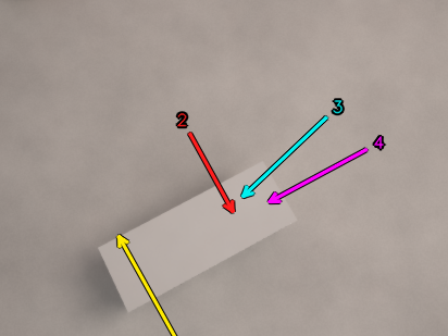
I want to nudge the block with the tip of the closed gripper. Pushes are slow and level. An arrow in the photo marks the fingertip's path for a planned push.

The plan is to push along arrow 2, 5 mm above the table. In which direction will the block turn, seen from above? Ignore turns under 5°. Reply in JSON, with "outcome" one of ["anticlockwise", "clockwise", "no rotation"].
{"outcome": "clockwise"}
